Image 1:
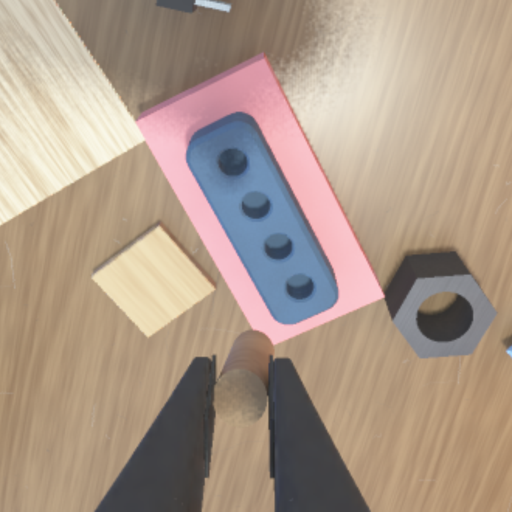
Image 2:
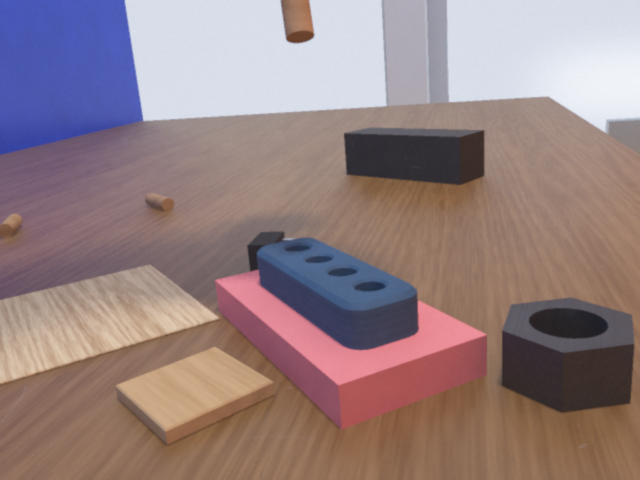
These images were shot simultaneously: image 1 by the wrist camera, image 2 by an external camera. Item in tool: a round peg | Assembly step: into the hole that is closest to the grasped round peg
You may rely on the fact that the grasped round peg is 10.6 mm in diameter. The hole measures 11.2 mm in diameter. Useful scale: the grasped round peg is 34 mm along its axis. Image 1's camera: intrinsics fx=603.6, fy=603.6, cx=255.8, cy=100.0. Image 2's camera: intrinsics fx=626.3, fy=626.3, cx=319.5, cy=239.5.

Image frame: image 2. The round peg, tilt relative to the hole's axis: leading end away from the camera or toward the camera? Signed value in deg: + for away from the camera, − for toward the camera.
-22

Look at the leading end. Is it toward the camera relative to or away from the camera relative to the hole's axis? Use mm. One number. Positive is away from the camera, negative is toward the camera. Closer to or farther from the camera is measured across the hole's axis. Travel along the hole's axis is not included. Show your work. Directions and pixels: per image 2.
Image 2: leading end at (300, 37), hole at (318, 257)
Image 1: leading end at (253, 352), hole at (256, 206)
Let g be the gap along the axis, d the offset away from image 2's camera, and s the offset to the right in image 2
s ≈ -0.1 mm
In image 2 it looks 81.2 mm out along the axis: 0.95 g + 0.31 d = 81.2
In image 1 it looks 35.6 mm out along the axis: 0.4 g - 0.92 d - 0.03 s = 35.6
Solving: g = 85.9 mm, d = -1.3 mm
So: -1.3
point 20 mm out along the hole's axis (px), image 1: (255, 229)
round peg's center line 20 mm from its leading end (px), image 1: (246, 376)
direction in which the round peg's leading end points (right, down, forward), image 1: [0.07, 0.15, 0.99]
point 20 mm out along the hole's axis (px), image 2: (314, 210)
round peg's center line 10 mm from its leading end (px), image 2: (296, 11)
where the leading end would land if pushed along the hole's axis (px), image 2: (318, 258)
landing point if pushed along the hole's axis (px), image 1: (255, 209)

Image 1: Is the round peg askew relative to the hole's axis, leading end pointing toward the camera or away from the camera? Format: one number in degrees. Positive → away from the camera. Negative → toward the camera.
22

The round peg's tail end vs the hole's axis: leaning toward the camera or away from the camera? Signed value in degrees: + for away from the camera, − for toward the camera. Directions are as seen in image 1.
-22

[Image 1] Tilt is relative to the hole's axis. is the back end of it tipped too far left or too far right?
left

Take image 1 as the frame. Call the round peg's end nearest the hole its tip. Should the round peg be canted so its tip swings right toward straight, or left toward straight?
Left
